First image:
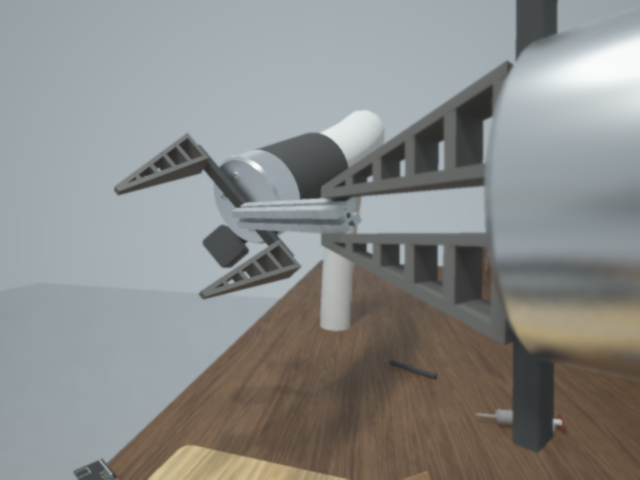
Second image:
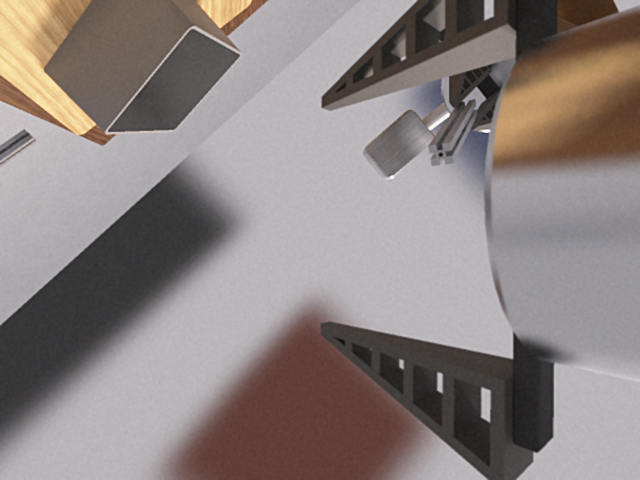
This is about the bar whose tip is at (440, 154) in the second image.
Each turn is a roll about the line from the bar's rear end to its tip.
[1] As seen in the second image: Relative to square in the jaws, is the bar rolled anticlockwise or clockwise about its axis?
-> clockwise
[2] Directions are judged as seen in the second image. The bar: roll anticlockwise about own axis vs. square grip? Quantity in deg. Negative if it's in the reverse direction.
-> -30
